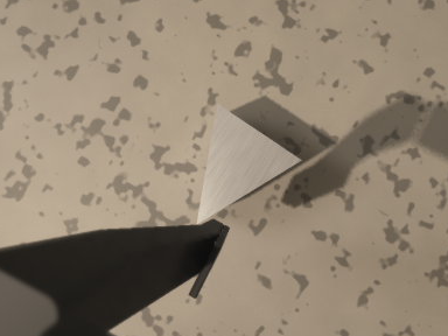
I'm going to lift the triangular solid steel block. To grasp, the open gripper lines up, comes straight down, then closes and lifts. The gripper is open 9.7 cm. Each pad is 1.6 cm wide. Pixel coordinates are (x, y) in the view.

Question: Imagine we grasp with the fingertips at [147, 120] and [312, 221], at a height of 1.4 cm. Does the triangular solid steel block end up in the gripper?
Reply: Yes.
